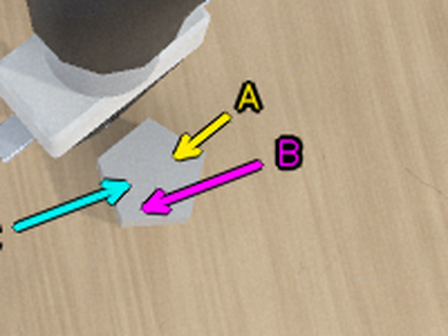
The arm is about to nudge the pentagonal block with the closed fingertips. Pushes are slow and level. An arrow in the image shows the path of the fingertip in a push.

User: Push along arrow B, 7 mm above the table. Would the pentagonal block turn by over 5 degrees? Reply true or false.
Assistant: true
